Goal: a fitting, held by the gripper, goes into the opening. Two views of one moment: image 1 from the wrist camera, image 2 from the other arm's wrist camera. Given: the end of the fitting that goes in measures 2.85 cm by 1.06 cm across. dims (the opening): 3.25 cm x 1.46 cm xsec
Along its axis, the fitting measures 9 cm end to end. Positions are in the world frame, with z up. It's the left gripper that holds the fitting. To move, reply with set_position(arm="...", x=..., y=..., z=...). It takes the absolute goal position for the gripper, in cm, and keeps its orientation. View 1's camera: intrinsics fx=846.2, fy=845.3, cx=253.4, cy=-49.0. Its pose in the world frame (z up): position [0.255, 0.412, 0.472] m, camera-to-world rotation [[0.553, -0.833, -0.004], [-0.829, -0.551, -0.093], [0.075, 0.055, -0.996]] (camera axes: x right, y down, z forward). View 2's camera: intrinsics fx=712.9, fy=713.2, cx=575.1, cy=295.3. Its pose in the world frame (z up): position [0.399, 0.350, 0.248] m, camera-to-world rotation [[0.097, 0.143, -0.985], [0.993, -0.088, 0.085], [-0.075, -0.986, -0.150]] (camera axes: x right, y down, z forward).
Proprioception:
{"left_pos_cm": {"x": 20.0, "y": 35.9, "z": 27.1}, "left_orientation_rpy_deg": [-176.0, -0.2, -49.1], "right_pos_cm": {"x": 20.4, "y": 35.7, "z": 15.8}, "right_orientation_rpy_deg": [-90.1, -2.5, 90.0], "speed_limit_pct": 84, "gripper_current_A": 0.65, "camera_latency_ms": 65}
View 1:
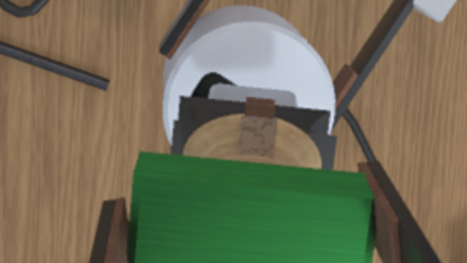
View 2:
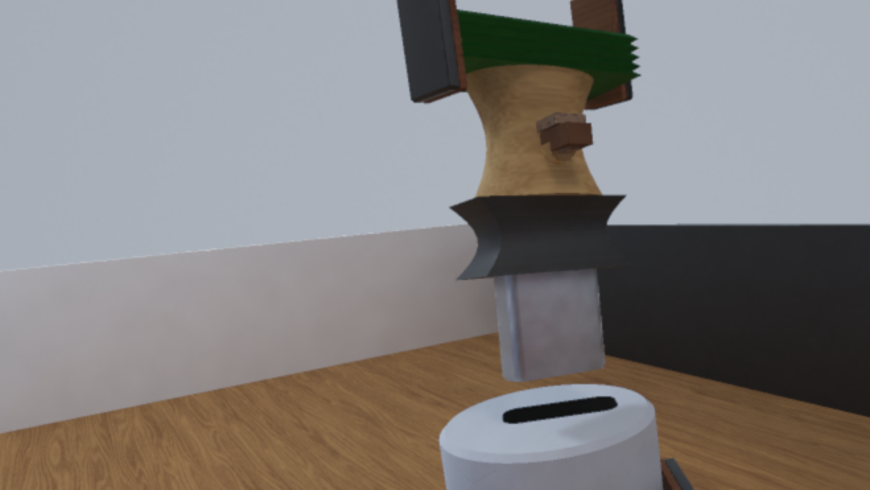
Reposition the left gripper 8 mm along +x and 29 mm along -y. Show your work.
Now at {"x": 20.0, "y": 35.9, "z": 27.1}
Move by {"x": 0.8, "y": -2.9, "z": 0.0}
x: 20.0 + 0.8 = 20.8
y: 35.9 - 2.9 = 33.0
z: 27.1 + 0.0 = 27.1
Answer: set_position(arm="left", x=20.8, y=33.0, z=27.1)
